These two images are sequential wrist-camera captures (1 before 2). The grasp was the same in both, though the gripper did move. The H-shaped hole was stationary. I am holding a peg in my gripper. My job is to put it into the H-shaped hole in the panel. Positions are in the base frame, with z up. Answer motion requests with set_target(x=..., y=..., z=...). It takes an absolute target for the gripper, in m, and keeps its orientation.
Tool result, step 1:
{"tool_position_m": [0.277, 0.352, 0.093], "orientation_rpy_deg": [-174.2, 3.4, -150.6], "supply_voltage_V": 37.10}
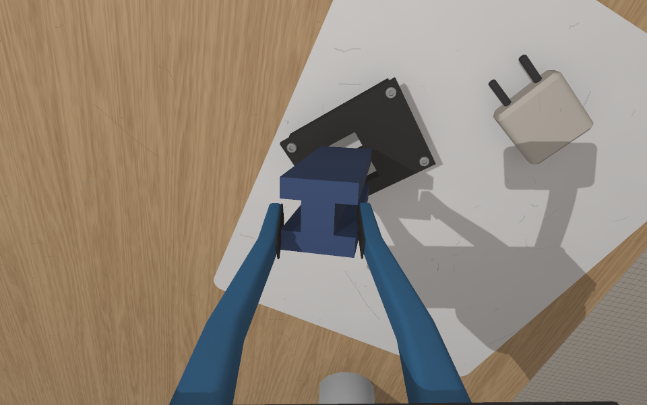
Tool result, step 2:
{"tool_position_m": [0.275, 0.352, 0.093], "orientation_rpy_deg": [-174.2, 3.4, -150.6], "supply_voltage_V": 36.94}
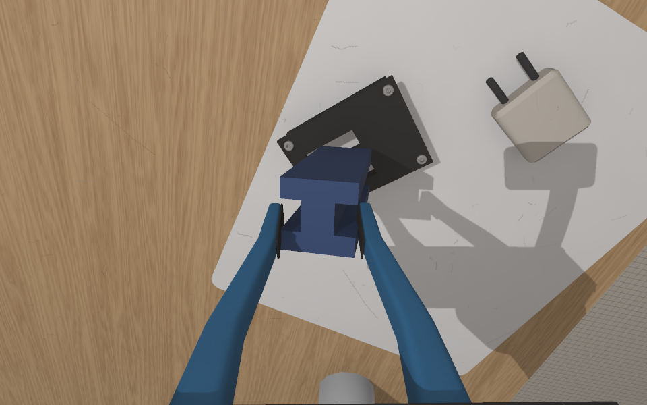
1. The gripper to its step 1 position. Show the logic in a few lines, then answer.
Now at [0.275, 0.352, 0.093]
Move by [0.002, 0.000, 0.000]
x: 0.275 + 0.002 = 0.277
y: 0.352 + 0.000 = 0.352
z: 0.093 + 0.000 = 0.093
Answer: set_target(x=0.277, y=0.352, z=0.093)
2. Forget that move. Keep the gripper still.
set_target(x=0.275, y=0.352, z=0.093)
